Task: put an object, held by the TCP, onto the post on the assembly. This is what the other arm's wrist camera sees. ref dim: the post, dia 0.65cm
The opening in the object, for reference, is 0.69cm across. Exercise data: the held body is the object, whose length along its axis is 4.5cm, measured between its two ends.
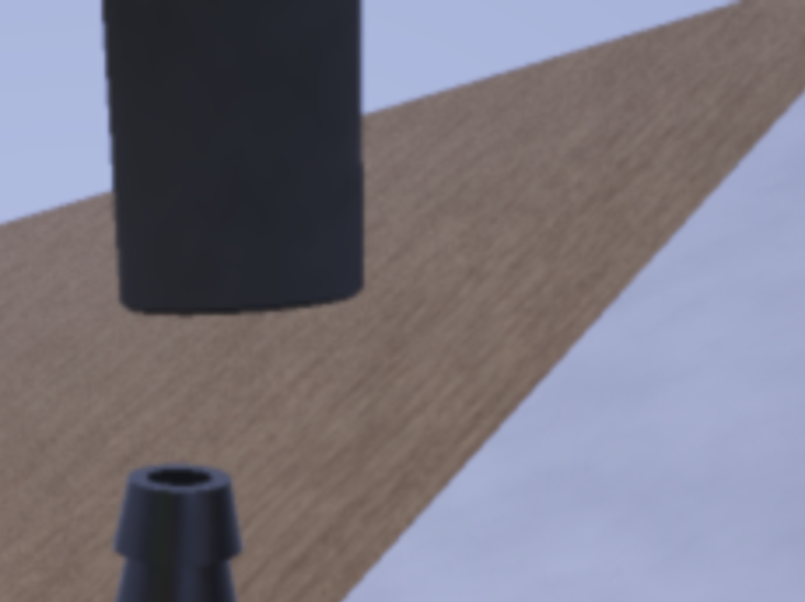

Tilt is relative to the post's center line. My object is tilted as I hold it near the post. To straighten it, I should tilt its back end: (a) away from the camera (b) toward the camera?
b
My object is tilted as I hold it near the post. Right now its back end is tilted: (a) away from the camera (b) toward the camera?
a
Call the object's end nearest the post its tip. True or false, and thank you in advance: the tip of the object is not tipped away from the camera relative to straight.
True
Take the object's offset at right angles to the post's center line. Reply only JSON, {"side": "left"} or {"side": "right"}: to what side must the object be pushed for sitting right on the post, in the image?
{"side": "left"}
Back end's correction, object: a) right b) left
a
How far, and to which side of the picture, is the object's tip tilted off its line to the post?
4.5° to the right
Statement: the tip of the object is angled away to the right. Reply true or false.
true
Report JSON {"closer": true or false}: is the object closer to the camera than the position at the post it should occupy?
{"closer": true}
